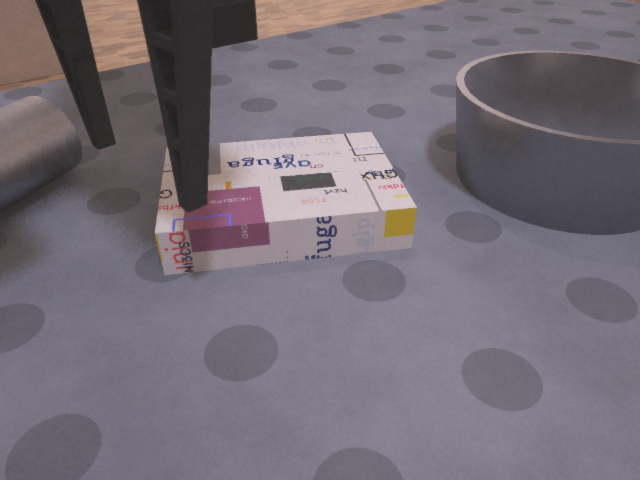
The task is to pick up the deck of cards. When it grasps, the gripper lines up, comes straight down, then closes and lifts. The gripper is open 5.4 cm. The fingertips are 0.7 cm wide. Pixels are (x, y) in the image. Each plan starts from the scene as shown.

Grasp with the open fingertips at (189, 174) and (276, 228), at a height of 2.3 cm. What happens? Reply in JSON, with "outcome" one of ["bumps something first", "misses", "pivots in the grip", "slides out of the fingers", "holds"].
{"outcome": "misses"}

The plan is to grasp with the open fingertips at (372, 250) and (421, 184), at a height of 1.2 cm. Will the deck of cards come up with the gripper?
No
